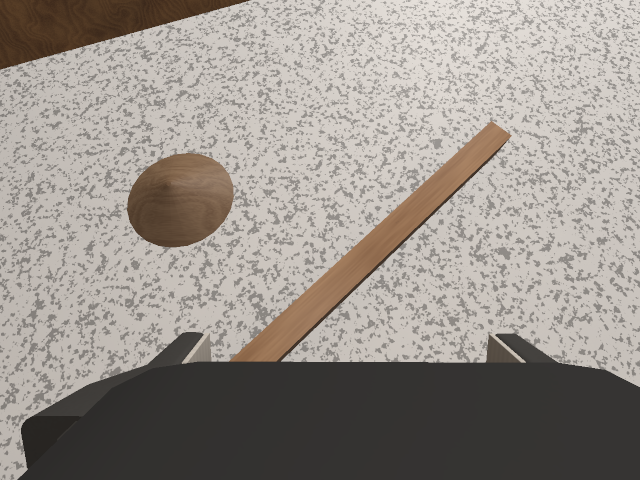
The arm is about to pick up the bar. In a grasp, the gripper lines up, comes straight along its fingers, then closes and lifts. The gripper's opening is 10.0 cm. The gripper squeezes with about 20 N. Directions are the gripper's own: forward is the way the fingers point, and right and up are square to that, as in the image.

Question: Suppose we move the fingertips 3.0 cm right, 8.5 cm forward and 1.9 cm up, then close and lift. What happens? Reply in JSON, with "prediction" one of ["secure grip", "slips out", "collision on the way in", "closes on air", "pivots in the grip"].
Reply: {"prediction": "closes on air"}

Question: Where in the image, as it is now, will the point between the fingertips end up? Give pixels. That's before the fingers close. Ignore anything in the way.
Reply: [385, 253]

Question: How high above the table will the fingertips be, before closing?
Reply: 3.9 cm

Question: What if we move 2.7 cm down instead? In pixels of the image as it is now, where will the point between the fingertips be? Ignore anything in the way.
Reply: [347, 419]

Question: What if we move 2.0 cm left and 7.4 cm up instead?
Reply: [292, 139]
